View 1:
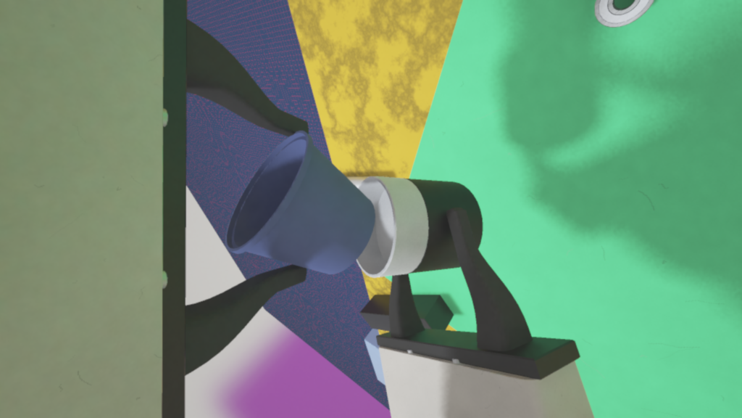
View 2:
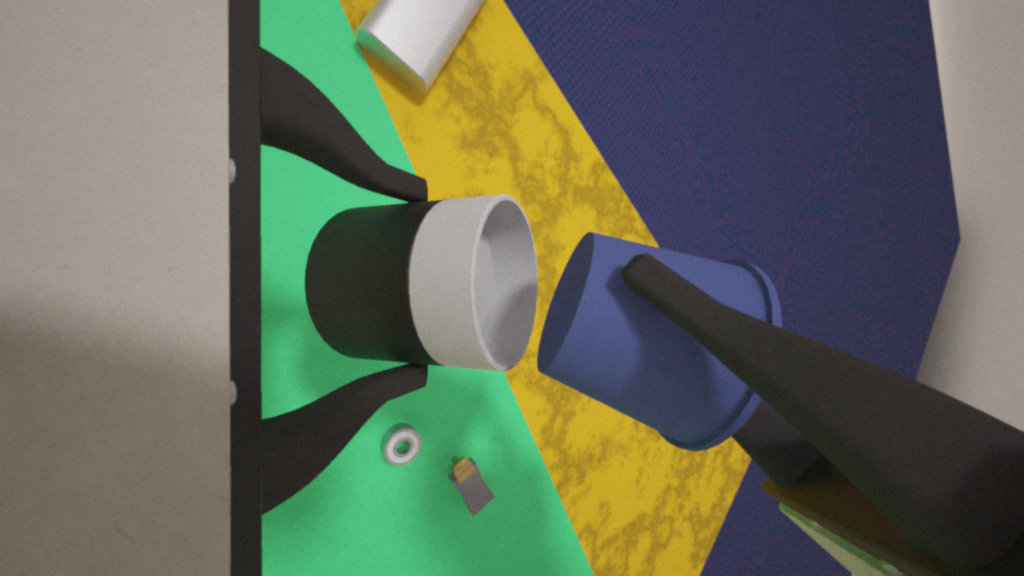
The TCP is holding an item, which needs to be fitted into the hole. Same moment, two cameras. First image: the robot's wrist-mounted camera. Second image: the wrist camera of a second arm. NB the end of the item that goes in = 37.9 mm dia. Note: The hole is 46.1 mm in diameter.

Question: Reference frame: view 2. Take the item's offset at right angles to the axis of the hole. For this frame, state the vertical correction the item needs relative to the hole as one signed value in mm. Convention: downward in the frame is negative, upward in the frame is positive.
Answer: +4.7 mm

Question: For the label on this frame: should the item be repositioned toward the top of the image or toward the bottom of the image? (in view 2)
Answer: Top

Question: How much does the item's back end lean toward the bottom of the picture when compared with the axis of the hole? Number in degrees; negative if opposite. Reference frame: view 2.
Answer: 19

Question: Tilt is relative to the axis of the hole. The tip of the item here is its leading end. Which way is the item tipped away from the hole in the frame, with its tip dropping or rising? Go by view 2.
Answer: rising

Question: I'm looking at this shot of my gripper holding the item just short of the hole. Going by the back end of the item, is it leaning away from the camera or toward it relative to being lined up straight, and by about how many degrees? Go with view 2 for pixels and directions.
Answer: Away from the camera, 24°

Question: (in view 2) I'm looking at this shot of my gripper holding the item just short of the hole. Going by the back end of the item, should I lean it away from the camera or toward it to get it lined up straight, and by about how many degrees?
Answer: Toward the camera, 24°

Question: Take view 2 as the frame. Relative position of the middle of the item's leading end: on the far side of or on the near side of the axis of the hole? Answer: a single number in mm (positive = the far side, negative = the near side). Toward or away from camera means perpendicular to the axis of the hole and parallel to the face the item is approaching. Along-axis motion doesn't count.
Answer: -3.9
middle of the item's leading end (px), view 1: [343, 233]
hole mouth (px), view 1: [369, 226]
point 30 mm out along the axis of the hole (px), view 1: [308, 227]
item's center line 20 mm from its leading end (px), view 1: [307, 212]
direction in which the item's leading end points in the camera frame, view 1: [0.67, 0.47, 0.57]
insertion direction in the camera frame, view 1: [0.89, 0.01, 0.45]
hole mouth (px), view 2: [512, 283]
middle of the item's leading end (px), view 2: [562, 301]
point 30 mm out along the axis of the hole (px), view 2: [622, 283]
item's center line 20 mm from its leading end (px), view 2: [634, 327]
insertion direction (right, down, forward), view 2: [-0.93, -0.01, 0.36]
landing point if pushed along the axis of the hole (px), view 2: [506, 300]
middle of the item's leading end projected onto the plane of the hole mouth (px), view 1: [374, 232]

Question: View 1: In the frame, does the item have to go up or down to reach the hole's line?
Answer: It has to go up in the frame.

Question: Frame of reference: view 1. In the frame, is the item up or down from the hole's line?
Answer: It's down from the line in the frame.
